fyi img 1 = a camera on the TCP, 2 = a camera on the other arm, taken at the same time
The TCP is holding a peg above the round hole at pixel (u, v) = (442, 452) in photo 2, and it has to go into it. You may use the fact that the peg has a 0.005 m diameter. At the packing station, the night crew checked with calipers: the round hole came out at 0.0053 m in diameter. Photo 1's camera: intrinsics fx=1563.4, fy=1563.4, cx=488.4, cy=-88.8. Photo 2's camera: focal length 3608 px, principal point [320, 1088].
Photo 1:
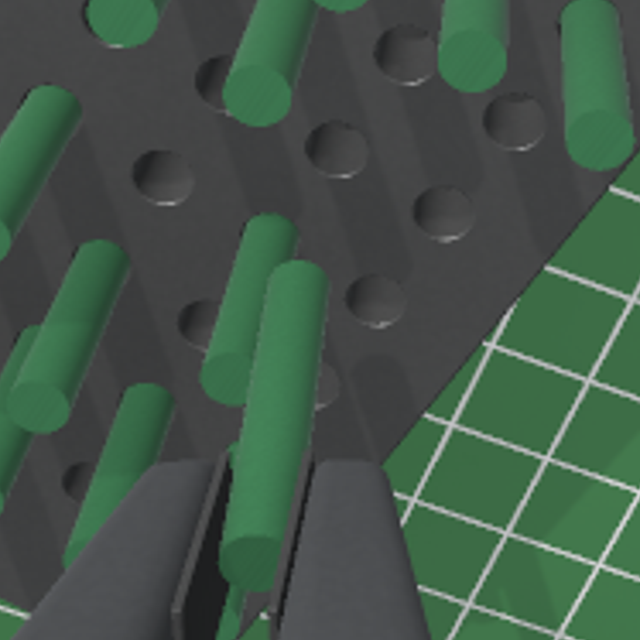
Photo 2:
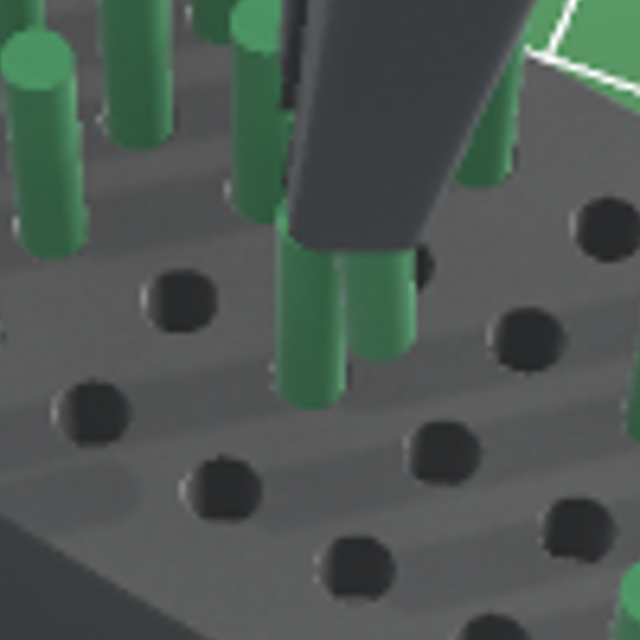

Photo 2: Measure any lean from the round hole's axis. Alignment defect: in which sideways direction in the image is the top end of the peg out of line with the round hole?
Left

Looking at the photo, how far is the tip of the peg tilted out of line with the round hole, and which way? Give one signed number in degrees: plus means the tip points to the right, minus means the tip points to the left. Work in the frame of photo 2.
4°

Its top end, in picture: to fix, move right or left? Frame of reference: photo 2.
right

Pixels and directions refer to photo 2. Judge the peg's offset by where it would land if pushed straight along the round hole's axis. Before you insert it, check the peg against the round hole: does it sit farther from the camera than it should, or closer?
Farther

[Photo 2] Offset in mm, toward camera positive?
-1.2 mm

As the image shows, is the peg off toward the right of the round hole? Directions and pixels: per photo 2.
No

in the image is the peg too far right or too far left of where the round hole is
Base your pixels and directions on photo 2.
too far left

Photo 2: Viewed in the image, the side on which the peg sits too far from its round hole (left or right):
Left
